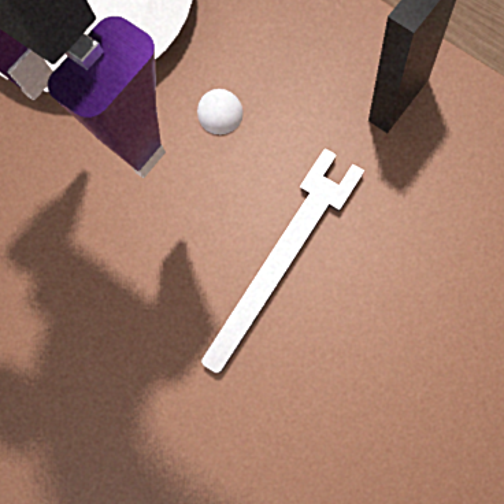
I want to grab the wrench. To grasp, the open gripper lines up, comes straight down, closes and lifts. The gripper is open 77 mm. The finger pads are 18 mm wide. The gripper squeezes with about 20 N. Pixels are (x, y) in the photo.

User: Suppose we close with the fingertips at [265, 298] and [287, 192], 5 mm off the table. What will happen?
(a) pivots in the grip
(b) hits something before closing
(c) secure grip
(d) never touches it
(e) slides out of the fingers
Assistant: b
